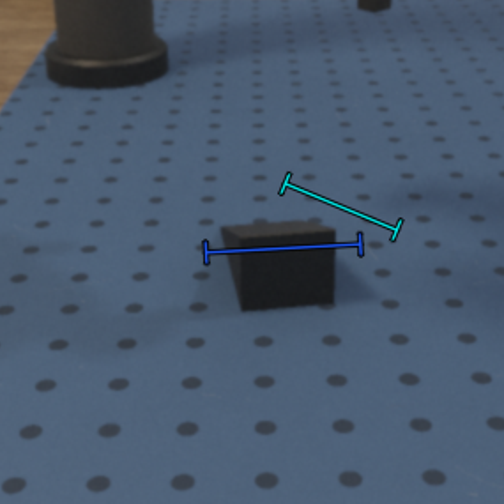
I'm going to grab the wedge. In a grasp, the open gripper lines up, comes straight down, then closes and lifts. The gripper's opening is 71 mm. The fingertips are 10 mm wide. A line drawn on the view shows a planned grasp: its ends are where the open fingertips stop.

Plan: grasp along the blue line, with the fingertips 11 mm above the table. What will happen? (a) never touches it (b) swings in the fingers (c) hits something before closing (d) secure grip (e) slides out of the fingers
d
